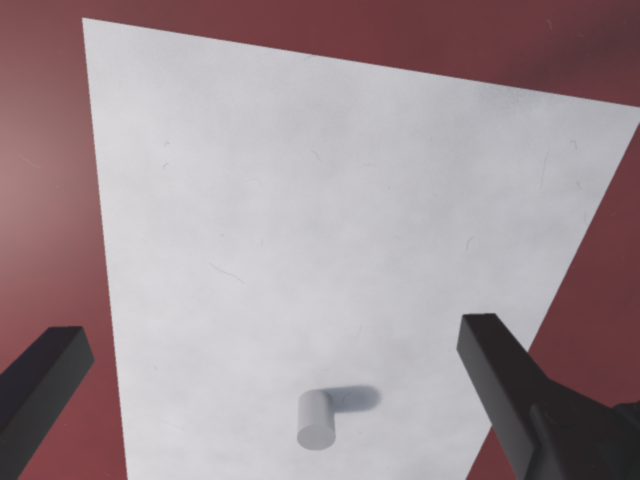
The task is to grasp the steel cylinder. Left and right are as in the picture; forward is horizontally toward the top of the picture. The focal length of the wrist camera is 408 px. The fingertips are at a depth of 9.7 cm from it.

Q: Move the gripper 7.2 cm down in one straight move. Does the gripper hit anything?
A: No.

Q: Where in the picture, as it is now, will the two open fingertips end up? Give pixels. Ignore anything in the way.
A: (176, 220) and (399, 214)

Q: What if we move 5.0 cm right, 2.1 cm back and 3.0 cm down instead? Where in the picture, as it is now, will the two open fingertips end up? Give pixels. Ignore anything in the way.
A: (303, 329) and (568, 320)

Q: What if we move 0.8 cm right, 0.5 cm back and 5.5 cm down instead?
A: (187, 252) and (428, 245)
